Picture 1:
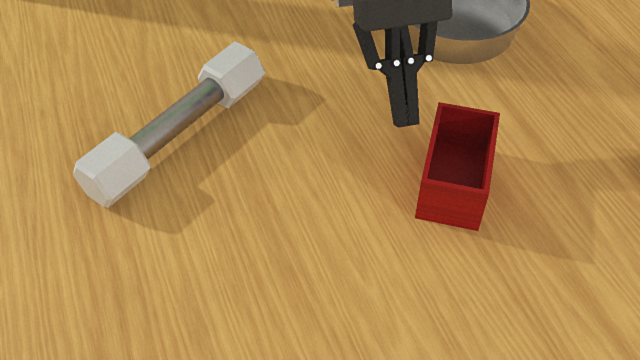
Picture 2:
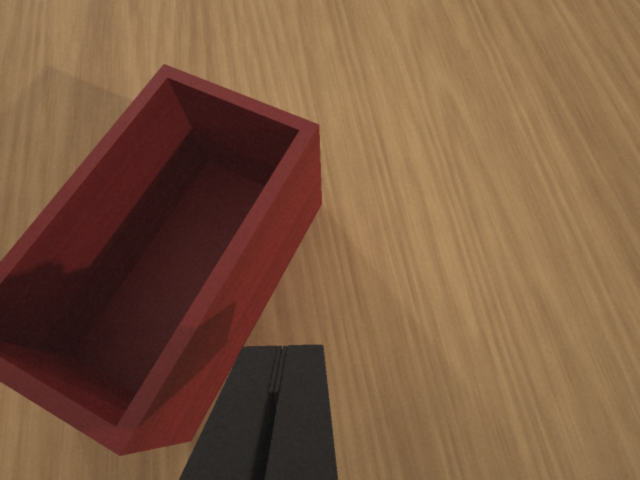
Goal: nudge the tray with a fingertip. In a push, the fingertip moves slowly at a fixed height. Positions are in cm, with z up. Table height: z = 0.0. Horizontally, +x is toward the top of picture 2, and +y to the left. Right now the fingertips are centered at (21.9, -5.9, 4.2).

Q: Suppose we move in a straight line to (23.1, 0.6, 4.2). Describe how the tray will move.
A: It slides, and turns clockwise by about 45° (seen from above).
